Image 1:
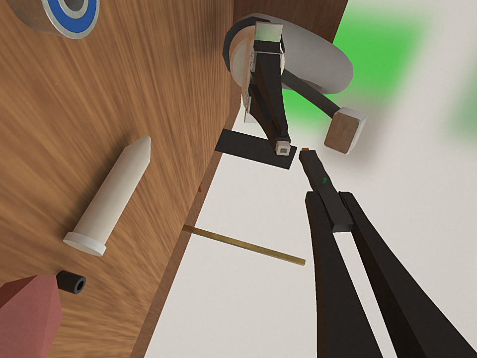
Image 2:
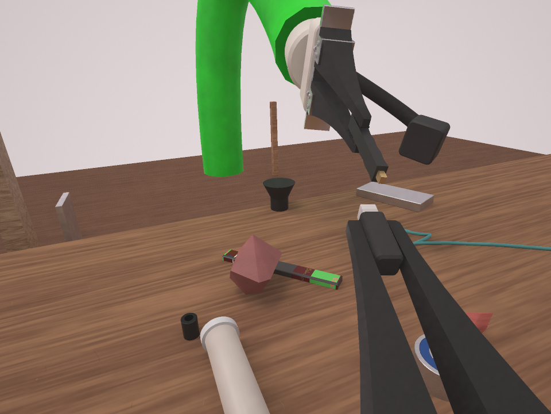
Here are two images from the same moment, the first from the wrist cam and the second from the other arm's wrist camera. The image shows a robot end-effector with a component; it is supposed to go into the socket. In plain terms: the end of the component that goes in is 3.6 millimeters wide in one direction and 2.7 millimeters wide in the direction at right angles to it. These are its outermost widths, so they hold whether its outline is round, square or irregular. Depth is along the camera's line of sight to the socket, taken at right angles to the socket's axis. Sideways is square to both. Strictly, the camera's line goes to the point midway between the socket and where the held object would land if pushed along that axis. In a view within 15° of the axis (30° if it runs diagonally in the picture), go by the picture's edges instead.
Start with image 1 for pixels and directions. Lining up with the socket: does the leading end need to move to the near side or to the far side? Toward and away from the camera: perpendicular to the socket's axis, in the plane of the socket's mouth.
far side
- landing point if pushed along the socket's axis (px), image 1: (300, 140)
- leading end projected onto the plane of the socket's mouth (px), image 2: (390, 194)
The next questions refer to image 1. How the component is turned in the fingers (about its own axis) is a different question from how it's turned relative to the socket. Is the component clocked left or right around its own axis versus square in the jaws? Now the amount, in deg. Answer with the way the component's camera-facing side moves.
Hard to tell from this view: somewhere between 24° left and 8° right. I'd look again from closer, or from another side.
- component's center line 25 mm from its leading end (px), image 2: (368, 149)
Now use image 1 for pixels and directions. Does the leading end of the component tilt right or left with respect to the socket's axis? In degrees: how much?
left, 2°
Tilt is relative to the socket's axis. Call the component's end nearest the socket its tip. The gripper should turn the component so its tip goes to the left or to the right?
So the tip goes to the right.
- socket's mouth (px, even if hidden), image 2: (366, 211)
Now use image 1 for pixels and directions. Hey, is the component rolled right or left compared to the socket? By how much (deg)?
Can't tell exactly from this view: probably between 27° left and 4° right. I'd look again from closer, or from another side.
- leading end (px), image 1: (304, 149)
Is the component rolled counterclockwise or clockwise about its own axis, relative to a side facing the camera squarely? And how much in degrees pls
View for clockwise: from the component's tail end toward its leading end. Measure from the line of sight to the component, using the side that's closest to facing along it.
Hard to tell from this view: probably between 44° clockwise and 3° counterclockwise. A closer look or another angle would help.
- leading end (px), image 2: (382, 180)
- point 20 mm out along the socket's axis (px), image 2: (355, 183)
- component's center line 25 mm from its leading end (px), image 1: (318, 177)
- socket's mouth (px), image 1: (283, 150)
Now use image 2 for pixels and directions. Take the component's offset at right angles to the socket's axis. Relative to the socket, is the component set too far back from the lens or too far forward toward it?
Too far forward toward the lens, 3.2 mm.
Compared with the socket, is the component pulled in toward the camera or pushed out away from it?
Pulled in
